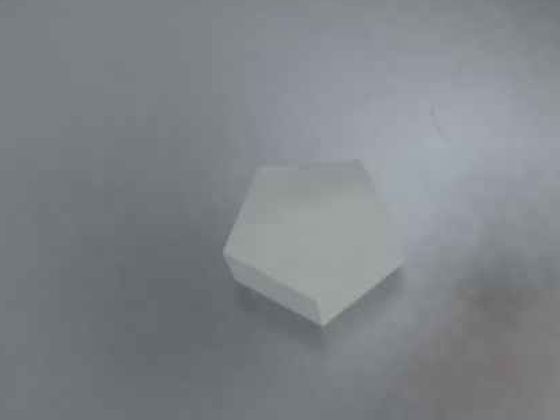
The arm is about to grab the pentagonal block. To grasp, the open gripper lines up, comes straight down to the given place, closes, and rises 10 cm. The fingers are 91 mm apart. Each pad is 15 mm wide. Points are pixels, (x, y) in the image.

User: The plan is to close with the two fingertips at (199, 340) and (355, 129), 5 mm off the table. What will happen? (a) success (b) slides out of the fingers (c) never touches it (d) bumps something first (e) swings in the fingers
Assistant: a
